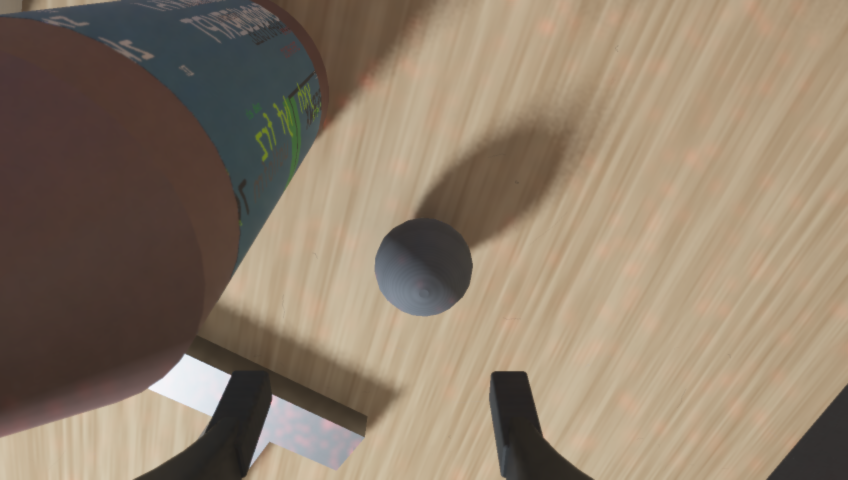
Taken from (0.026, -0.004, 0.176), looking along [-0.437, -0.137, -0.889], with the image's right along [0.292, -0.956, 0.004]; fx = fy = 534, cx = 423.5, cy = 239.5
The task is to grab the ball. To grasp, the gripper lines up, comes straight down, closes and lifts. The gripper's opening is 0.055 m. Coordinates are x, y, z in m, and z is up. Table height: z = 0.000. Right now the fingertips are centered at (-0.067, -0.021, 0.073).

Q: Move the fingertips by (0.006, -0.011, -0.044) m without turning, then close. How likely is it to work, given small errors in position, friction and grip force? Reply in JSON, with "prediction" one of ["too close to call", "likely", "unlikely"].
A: {"prediction": "unlikely"}
